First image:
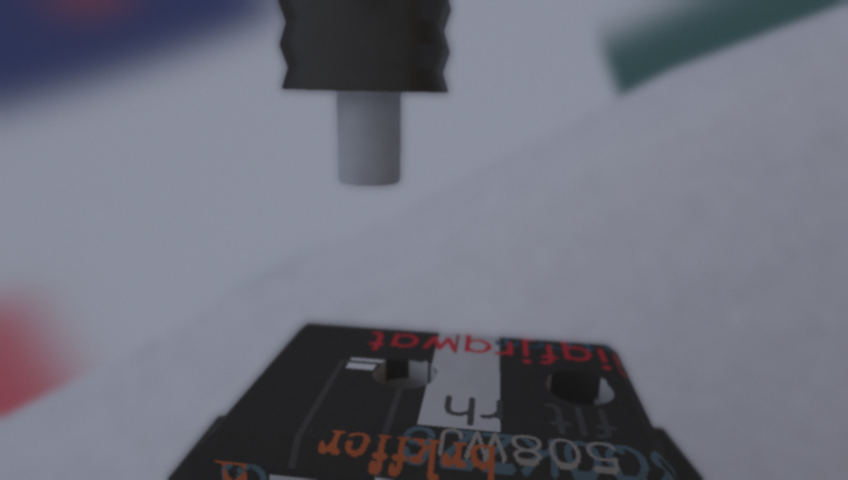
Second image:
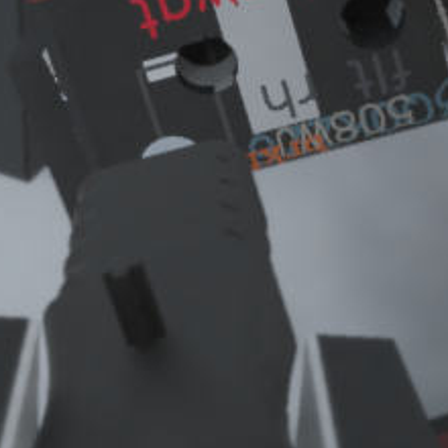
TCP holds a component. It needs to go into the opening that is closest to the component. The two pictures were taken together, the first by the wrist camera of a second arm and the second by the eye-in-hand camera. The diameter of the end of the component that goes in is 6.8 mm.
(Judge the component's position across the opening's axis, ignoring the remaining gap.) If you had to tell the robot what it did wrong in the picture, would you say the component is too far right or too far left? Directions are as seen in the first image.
I'd say it's too far left.
